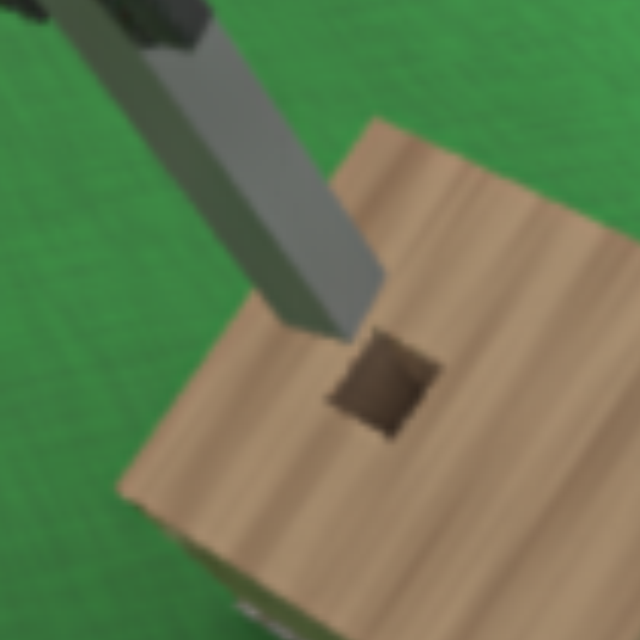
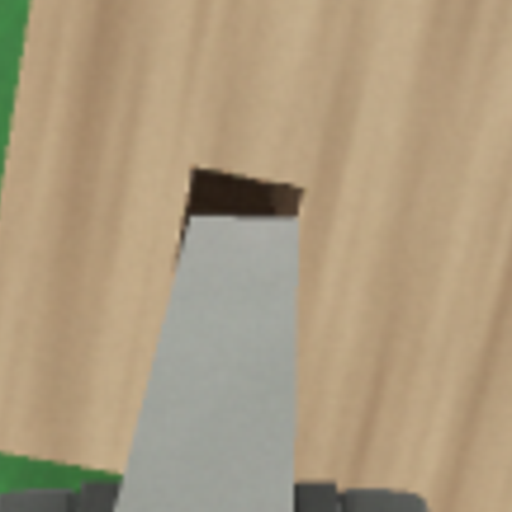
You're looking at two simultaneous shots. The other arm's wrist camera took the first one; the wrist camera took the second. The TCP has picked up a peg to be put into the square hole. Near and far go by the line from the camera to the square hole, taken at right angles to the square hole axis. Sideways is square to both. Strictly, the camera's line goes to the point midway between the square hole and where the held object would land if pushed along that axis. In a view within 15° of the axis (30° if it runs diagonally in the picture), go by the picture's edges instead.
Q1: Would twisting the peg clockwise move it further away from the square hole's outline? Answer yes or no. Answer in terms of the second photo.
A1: No
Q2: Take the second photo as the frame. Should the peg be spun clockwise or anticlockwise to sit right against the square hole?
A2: clockwise
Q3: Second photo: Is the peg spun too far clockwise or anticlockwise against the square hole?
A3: anticlockwise
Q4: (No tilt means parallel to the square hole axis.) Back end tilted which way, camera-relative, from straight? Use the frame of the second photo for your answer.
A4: Toward the camera.
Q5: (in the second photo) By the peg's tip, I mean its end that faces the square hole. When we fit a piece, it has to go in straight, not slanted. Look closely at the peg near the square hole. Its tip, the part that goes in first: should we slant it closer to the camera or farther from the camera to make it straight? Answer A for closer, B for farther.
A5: A
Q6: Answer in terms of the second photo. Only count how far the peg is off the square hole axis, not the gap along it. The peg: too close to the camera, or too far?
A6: Too close
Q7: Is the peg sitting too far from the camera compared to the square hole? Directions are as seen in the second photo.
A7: No
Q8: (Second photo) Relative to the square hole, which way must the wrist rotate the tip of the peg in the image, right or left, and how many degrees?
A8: Left, 1.9 degrees
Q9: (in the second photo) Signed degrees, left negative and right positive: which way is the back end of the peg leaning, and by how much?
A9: -1.9°
